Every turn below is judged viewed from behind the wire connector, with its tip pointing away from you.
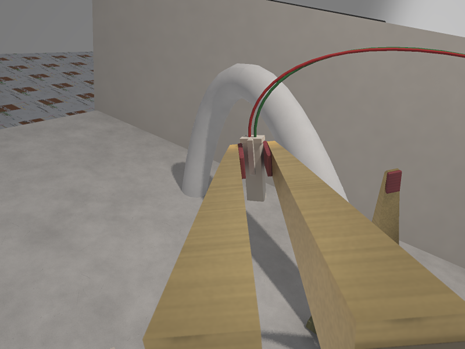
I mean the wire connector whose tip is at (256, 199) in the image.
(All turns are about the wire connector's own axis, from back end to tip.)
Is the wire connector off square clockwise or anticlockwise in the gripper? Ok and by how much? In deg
clockwise, 21.1°
